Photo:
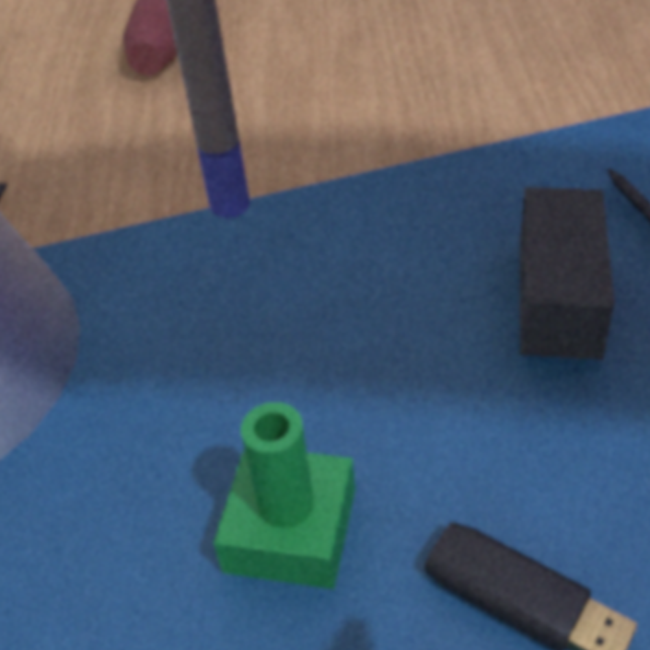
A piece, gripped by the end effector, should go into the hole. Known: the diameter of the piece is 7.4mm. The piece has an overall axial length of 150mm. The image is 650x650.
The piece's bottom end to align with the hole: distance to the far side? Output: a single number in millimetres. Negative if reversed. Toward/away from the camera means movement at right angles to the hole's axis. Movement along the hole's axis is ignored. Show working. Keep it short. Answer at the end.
Leading end at [230, 208], hole at [271, 426]
Gap along the axis ≈ 64.1 mm
Pushed straight in, it lands at [271, 426]
Its miss has a component of 0.1 px to the far side
Scale that way ≈ 3.52 px/mm
Offset = 0.1 / 3.52 = 0.0 mm
So: 0.0

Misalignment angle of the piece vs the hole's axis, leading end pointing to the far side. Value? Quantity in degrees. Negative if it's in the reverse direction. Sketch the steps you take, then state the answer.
If it were straight, the piece would be seen about 51° from end-on
It's seen about 51° from end-on
Its back end leans 51 - 51 = 0°
So: 0
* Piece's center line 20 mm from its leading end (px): [213, 115]
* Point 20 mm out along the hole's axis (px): [260, 369]
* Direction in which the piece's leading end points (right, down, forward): [0.05, 0.73, 0.68]
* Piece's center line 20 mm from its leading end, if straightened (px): [213, 115]
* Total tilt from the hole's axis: 0 deg
